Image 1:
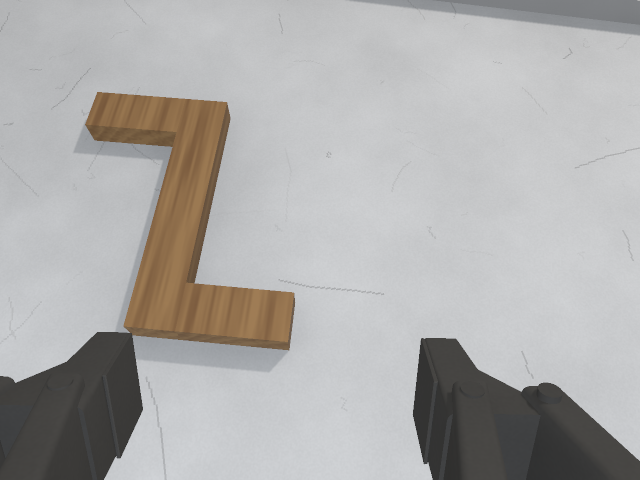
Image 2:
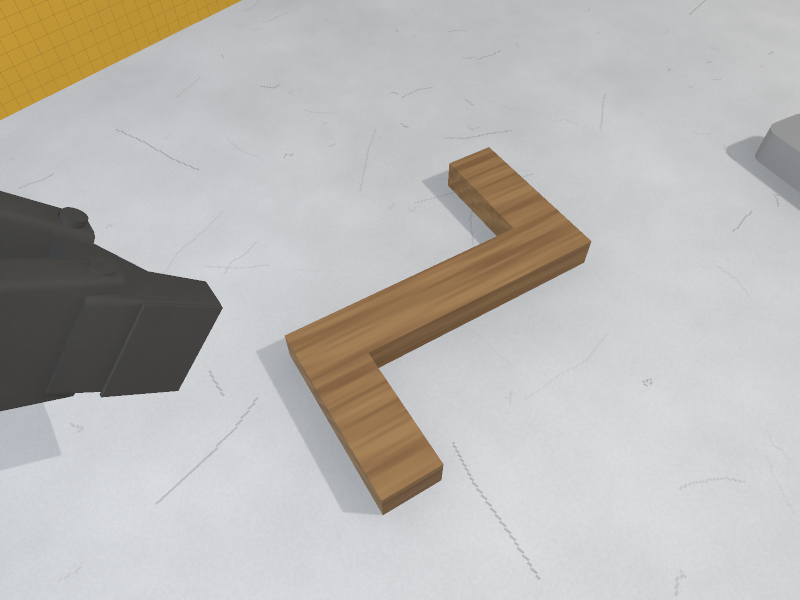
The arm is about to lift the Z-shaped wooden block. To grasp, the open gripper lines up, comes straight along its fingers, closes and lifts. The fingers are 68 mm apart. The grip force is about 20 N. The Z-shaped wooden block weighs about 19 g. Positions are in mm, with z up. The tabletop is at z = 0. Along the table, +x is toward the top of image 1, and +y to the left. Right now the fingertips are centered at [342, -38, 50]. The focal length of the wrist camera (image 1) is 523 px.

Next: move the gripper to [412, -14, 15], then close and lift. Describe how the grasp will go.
It's held firmly, and lifts cleanly.

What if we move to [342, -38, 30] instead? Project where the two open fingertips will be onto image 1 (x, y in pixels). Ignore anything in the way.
[160, 388] and [404, 393]

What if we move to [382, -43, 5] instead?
[207, 289] and [399, 292]

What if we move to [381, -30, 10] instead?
[167, 287] and [363, 291]

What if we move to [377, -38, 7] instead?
[191, 301] and [386, 305]

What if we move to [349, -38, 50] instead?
[141, 347] and [414, 352]

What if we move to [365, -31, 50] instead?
[126, 287] and [383, 292]
